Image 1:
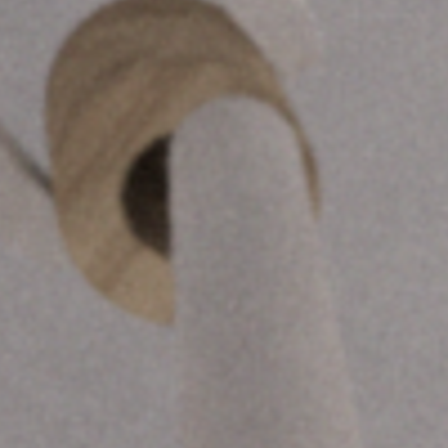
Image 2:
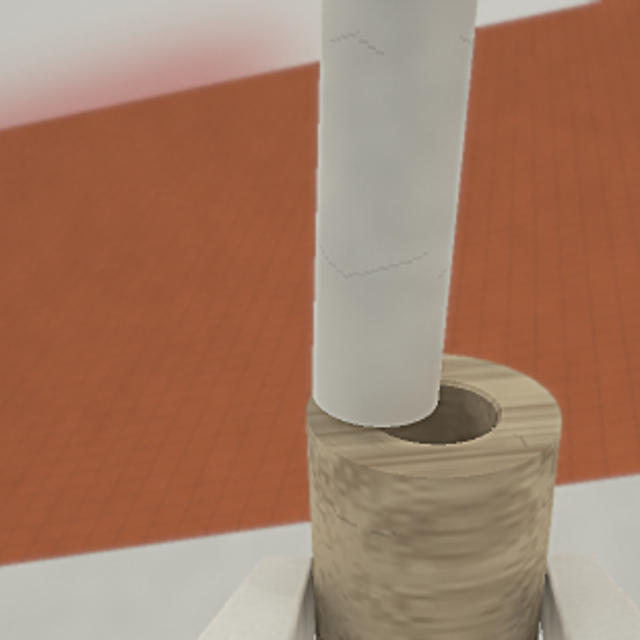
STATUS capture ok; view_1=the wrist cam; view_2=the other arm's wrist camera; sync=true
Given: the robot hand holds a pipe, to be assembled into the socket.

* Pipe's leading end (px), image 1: [234, 162]
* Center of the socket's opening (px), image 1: [188, 199]
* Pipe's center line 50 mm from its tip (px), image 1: [263, 389]
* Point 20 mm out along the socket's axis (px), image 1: [210, 274]
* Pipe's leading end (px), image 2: [375, 394]
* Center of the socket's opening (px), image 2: [434, 410]
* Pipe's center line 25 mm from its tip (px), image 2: [395, 76]
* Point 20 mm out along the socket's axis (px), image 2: [441, 168]
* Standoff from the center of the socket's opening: 1.6 mm
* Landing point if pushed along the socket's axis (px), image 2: [375, 410]
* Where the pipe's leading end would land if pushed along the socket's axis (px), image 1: [232, 156]
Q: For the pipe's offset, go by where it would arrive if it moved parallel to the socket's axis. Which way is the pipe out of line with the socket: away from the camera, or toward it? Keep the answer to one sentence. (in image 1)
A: It is out of line toward the camera.
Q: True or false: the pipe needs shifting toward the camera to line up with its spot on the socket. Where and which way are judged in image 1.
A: False
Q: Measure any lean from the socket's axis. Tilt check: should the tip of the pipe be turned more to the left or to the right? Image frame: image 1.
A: left
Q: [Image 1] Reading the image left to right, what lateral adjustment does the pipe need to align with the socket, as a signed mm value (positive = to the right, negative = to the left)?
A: -4.4 mm
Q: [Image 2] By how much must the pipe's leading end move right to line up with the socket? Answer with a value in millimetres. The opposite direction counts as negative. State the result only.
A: +4.9
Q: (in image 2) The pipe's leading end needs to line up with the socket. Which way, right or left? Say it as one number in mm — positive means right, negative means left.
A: +4.9
